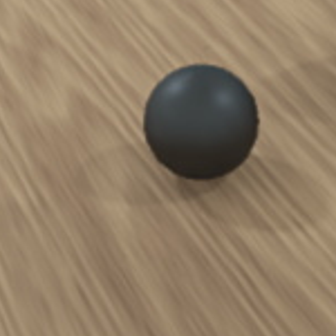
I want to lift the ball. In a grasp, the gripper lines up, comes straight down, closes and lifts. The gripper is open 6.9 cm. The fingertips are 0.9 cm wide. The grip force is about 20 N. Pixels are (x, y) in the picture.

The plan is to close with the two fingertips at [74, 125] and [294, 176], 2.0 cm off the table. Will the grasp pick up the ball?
No.
